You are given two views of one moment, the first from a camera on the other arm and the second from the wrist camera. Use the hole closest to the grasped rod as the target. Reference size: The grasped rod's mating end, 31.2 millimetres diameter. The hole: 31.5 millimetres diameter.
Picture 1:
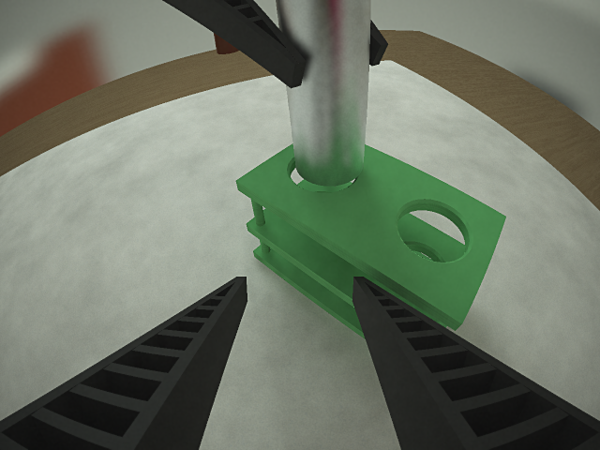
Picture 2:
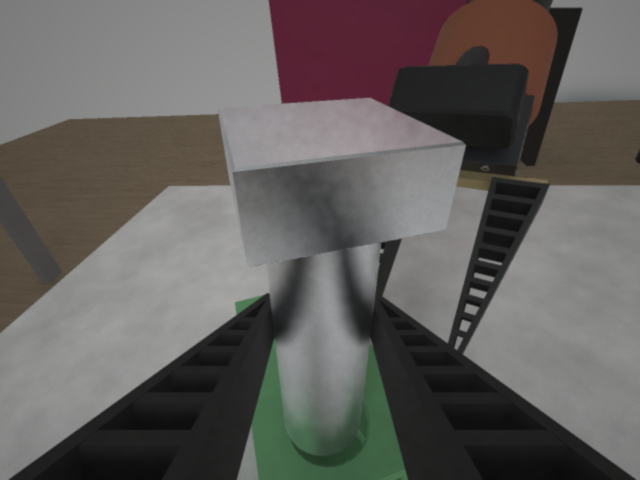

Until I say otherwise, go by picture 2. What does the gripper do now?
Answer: Tilt the grasped rod's back end 4° left, pivoting on its bottom. Move the grasped rod 3 mm right and 1 mm towards the camera. Then slide it straight in.
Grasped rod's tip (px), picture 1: (329, 166)
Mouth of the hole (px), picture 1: (323, 168)
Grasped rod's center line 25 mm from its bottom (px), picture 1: (328, 120)
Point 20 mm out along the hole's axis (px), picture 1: (324, 131)
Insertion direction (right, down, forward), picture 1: [0.03, 0.66, 0.75]
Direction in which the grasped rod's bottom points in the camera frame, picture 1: [0.08, 0.63, 0.77]
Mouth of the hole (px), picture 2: (329, 420)
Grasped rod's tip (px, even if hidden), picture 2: (322, 416)
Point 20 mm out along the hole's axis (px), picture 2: (326, 393)
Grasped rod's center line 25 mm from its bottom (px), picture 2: (322, 380)
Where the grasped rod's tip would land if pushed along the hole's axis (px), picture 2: (322, 417)
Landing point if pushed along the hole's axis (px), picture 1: (329, 167)
